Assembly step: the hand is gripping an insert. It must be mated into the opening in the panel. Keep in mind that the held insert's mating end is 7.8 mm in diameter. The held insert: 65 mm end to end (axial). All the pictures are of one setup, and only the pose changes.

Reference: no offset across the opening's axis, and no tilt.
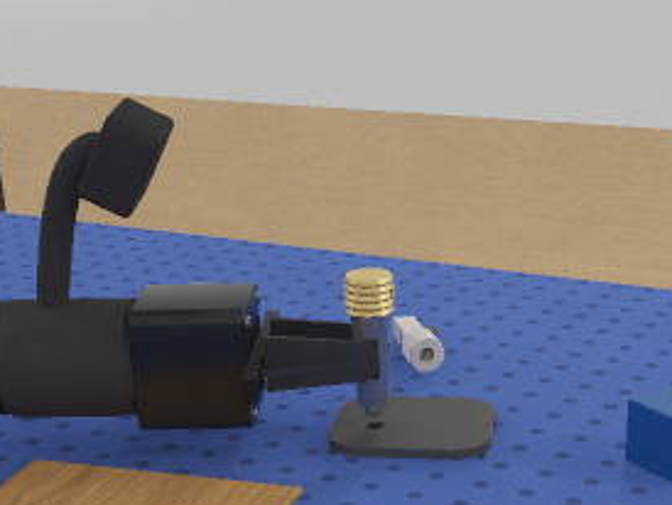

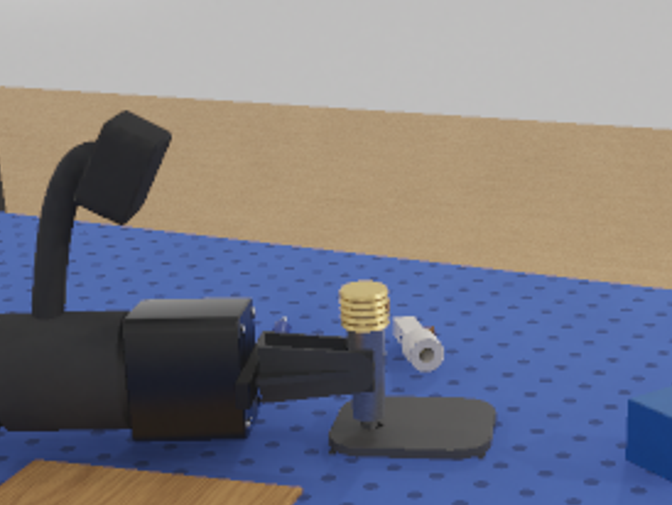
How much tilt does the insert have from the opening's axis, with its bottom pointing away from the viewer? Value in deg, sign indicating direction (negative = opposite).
+3
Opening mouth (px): (374, 424)
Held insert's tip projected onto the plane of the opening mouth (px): (369, 428)
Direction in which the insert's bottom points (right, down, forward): [0.02, 0.90, 0.44]
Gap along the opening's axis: 1.1 mm

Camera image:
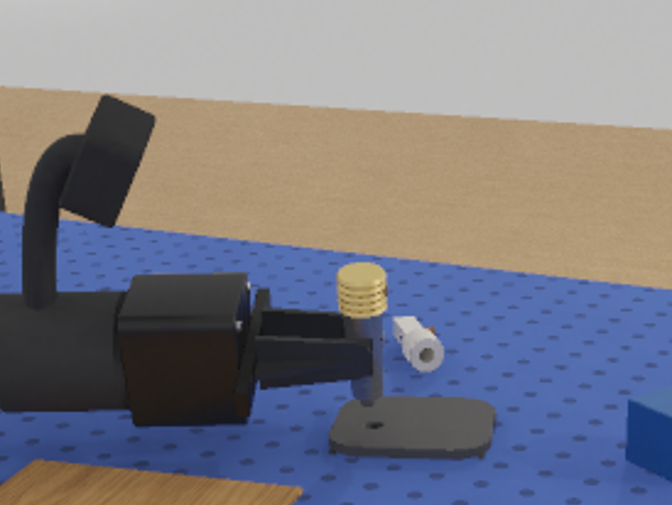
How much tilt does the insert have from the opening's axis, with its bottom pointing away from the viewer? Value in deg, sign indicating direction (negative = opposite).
+11
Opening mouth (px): (374, 424)
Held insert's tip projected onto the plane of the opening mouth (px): (369, 424)
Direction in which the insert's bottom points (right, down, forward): [0.02, 0.83, 0.56]
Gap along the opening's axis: 10.5 mm

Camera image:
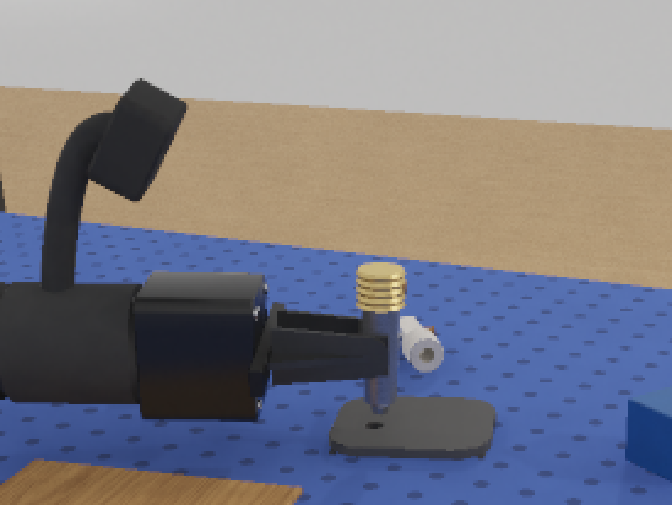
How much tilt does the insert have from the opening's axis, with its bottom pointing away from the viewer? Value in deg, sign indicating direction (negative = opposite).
0
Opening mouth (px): (374, 424)
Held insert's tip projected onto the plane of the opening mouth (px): (381, 433)
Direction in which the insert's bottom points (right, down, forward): [-0.01, 0.92, 0.40]
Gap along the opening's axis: 10.5 mm
